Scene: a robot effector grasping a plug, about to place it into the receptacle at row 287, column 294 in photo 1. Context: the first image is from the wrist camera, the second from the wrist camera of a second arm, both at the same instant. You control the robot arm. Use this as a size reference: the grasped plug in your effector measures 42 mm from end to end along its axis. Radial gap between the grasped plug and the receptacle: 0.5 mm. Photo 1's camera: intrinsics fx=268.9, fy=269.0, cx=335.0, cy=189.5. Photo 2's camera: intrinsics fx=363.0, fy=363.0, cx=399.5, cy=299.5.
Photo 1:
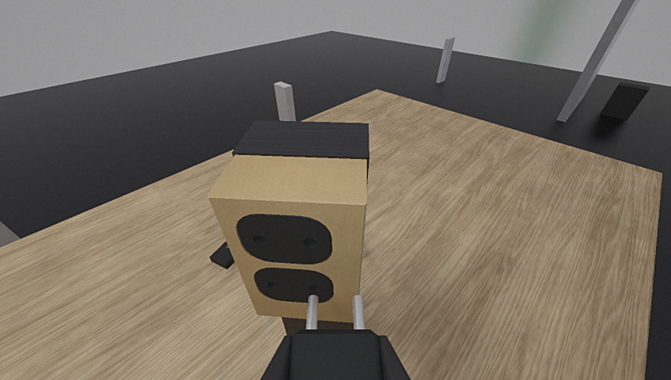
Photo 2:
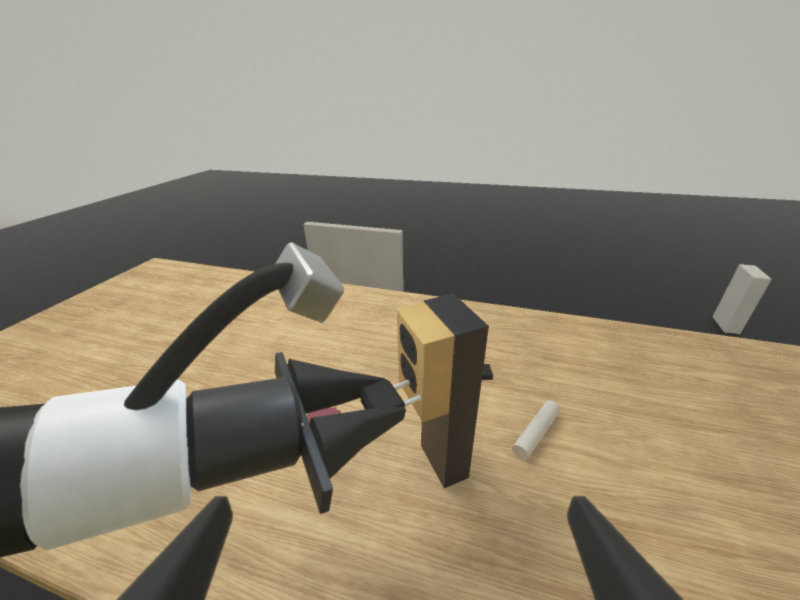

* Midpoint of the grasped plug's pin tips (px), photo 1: x=335, y=296
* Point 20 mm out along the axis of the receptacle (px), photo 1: x=283, y=334
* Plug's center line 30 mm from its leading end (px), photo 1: x=335, y=377
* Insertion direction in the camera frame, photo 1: [0.08, -0.64, 0.77]
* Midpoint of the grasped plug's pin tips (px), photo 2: x=414, y=389
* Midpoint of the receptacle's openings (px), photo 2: x=408, y=373
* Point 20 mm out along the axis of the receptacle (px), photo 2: x=386, y=379
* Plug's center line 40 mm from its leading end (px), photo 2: x=369, y=407
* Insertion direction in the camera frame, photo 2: [0.92, -0.21, 0.32]
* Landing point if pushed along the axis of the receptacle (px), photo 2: x=417, y=388
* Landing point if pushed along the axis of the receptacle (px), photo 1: x=335, y=291
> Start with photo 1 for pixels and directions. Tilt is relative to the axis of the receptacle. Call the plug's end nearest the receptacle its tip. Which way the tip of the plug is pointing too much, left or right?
It points too much to the left.
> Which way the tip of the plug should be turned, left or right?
It should be turned to the right.
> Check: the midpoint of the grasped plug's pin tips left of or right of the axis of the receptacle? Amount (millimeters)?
Right, 18.5 mm
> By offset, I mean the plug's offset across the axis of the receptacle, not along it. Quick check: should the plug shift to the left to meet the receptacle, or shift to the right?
It should shift to the left.
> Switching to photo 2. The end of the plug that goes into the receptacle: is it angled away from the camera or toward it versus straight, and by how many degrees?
Away from the camera, 3°
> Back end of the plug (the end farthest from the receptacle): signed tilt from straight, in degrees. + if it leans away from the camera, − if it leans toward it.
-3°
